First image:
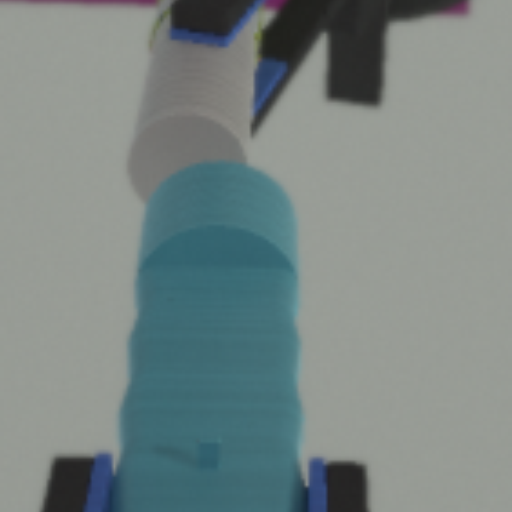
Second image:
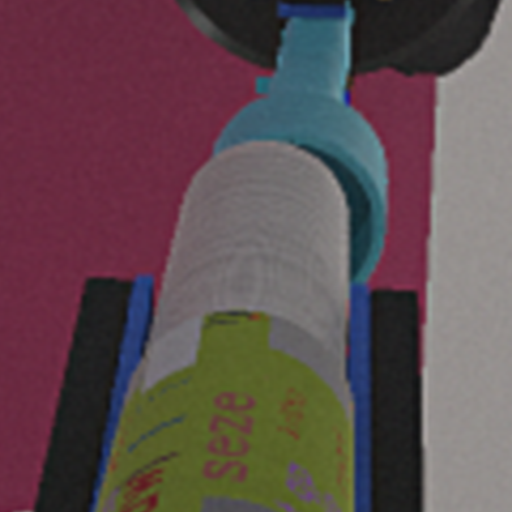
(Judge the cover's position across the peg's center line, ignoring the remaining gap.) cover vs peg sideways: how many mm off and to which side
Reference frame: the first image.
5.9 mm, right
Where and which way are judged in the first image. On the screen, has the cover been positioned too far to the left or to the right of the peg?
It has been positioned too far to the right.
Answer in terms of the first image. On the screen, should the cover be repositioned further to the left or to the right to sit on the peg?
It should be repositioned further to the left.
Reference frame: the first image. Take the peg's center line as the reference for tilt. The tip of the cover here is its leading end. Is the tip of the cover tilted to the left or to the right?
The tip is tilted to the left.
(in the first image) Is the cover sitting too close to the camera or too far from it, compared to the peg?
Too far
